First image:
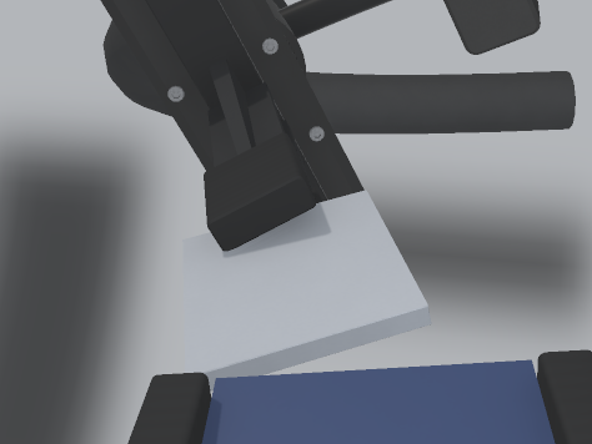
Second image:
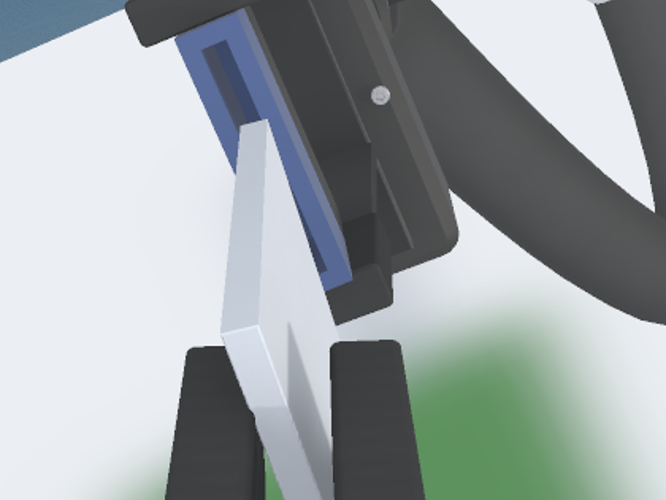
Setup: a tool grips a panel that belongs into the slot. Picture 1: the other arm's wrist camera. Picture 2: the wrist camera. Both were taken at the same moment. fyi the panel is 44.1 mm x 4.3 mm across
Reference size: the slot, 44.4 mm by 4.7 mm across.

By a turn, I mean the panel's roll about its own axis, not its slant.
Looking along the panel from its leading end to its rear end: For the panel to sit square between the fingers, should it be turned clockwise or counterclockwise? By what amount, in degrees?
14 deg counterclockwise
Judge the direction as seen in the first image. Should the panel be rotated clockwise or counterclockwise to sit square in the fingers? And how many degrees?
14 deg counterclockwise
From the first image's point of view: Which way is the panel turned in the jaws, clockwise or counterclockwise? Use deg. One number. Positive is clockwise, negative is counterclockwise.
14
